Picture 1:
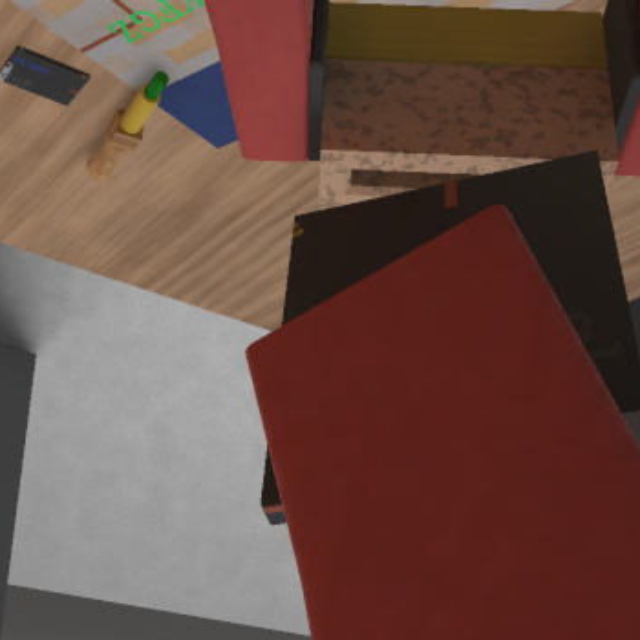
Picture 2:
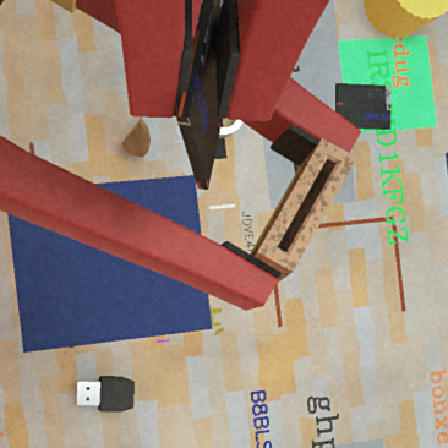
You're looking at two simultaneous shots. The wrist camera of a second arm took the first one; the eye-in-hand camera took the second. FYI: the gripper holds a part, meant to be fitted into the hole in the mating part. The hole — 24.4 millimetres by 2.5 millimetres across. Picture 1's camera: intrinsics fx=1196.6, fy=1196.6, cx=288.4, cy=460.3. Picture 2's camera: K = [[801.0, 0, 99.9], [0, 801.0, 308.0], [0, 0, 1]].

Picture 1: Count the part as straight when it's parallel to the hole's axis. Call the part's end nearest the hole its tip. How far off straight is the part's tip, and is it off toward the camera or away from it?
13.6°, away from the camera
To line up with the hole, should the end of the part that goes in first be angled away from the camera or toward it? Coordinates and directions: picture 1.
toward
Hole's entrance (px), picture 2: [307, 204]
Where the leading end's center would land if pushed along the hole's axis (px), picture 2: [200, 170]
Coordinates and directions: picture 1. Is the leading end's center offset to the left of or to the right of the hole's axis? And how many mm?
Left, 2 mm
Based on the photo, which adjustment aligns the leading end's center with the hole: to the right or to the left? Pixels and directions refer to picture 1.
Right
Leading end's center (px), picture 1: [443, 193]
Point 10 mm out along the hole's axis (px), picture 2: [318, 193]
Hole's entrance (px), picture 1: [463, 186]
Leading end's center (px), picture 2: [214, 133]
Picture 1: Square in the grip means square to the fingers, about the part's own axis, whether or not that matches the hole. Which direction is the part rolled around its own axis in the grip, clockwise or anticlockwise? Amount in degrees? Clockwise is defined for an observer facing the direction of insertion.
Clockwise, 10.6 degrees
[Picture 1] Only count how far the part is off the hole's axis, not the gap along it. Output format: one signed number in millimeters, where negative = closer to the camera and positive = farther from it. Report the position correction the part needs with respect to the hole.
26
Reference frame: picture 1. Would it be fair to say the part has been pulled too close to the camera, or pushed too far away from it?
pulled
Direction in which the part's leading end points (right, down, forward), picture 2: [0.22, 0.22, 0.95]
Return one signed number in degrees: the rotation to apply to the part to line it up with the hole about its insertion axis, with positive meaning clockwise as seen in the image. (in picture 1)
17.9
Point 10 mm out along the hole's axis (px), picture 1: [465, 258]
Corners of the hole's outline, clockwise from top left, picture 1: [351, 173], [579, 183], [575, 199], [350, 190]
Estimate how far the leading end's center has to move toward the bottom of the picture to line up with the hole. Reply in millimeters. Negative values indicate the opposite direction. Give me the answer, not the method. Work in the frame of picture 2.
8
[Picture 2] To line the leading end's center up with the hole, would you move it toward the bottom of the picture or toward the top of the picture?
Down
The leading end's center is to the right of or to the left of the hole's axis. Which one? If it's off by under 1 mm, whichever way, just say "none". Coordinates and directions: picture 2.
Left
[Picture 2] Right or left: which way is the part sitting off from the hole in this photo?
left
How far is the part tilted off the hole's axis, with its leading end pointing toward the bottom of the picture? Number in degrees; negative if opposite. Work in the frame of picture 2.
5.9
